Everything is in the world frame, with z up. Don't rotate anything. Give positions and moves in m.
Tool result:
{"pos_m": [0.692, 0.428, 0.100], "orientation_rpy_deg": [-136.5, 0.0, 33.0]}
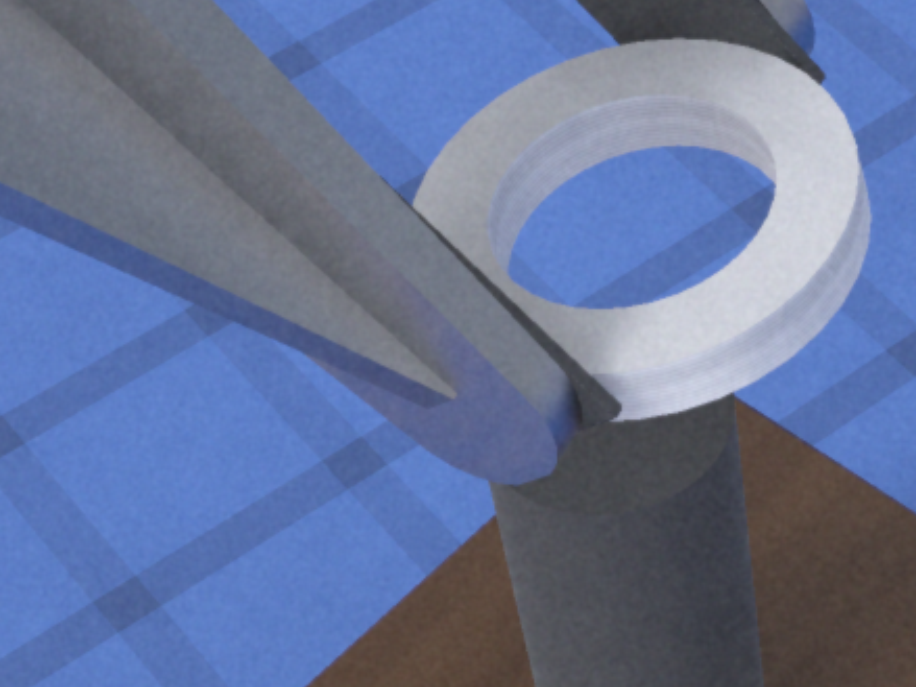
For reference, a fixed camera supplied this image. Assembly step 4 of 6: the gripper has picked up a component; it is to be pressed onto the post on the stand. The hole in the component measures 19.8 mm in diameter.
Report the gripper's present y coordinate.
0.428

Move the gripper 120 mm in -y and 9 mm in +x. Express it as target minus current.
[0.009, -0.120, 0.000]

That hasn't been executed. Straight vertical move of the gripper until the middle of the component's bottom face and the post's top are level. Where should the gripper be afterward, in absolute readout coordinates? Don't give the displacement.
[0.692, 0.428, 0.083]
